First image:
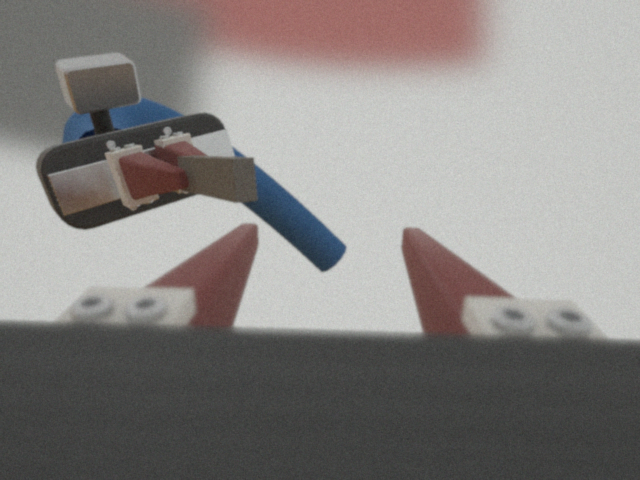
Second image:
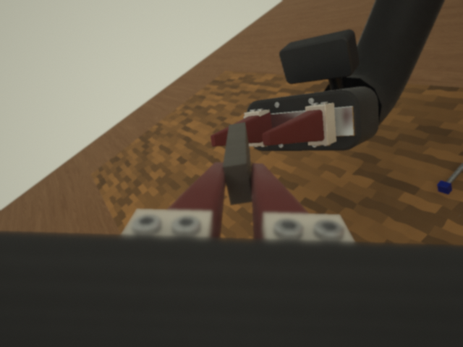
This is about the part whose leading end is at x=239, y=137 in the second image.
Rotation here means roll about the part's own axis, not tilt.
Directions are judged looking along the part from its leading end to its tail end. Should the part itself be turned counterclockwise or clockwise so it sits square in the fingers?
counterclockwise

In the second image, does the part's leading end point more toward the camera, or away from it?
away
